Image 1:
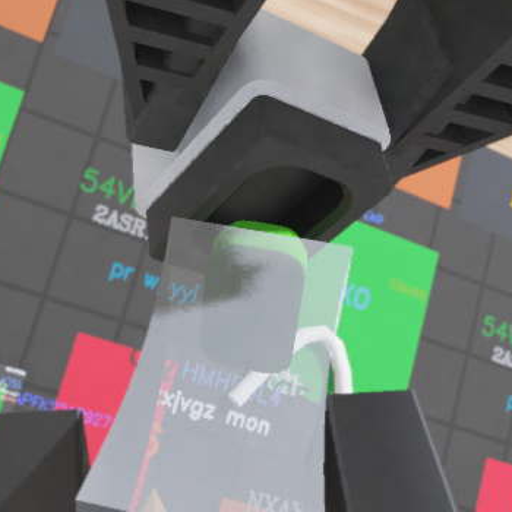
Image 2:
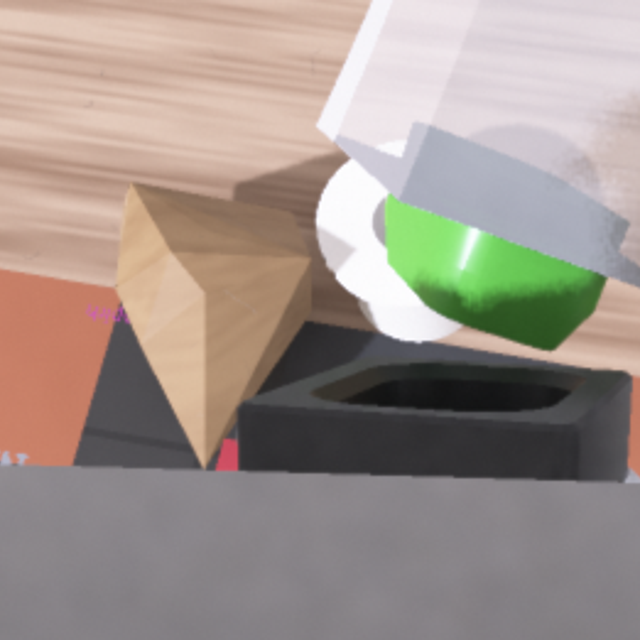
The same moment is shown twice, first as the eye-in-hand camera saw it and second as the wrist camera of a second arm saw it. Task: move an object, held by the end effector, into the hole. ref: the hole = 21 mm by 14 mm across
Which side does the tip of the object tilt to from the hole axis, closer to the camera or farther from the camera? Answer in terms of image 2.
farther

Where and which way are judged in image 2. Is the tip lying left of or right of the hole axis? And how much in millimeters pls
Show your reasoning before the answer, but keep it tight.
Tip at (468, 304), hole at (456, 385)
Gap along the axis ≈ 5.1 mm
Pushed straight in, it lands at (467, 380)
Its miss has a component of 10.9 px right
Scale that way ≈ 14.55 px/mm
Offset = 10.9 / 14.55 = 0.7 mm
=> 0.7 mm right

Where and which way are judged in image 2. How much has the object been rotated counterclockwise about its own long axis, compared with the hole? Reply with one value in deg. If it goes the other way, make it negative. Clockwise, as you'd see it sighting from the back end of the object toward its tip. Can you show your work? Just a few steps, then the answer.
Across its tip, its midline runs from (404, 283) to (529, 324)
Matched to the hole, that would run from (405, 276) to (532, 332)
So it's rolled about 32° counterclockwise
=> 32

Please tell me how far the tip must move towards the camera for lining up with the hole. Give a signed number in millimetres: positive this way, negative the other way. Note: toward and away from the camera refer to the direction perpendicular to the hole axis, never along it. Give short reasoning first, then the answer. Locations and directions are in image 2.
Image 2: tip at (468, 304), hole at (456, 385)
Image 1: tip at (260, 266), hole at (267, 224)
Let g be the gap along the axis, d the offset away from image 2's camera, and s the offset to the right in image 2
s ≈ 0.8 mm
In image 2 it looks 5.4 mm out along the axis: 0.99 g + 0.13 d = 5.4
In image 1 it looks -1.9 mm across the axis (right is positive): -0.49 d - 0.87 s = -1.9
Solving: g = 5.1 mm, d = 2.5 mm
=> 2.5
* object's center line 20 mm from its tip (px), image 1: (234, 389)
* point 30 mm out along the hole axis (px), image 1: (305, 444)
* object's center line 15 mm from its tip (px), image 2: (549, 84)
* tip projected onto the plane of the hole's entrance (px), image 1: (254, 234)
